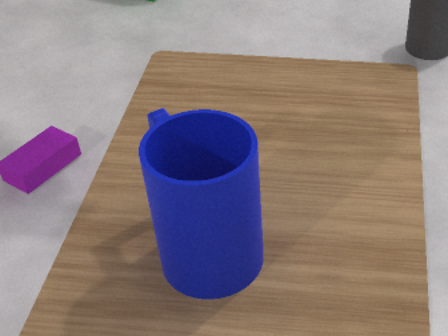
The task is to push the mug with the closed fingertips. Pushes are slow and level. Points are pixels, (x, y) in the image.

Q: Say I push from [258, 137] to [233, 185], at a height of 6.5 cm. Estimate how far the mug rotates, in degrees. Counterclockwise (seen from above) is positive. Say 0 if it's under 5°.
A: -24
